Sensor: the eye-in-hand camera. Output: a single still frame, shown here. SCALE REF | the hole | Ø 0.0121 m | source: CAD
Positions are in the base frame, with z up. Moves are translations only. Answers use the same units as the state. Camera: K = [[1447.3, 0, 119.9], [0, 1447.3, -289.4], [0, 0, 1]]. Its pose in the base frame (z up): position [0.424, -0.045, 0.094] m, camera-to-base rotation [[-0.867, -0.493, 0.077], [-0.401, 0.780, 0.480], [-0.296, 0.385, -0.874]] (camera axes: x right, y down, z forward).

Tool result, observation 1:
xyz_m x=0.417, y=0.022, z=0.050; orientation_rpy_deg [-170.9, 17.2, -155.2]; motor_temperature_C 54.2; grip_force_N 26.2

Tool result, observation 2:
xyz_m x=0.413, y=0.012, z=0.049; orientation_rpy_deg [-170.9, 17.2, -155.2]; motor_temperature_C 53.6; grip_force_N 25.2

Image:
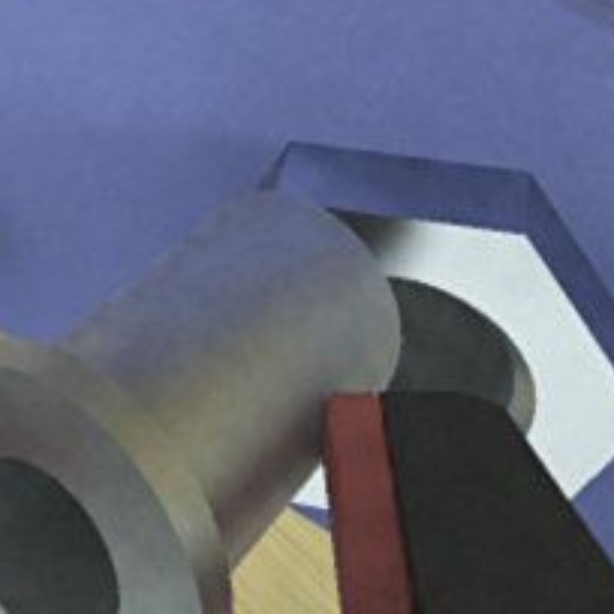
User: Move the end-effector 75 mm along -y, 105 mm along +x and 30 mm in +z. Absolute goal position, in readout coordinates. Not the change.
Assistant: x=0.518, y=-0.063, z=0.079
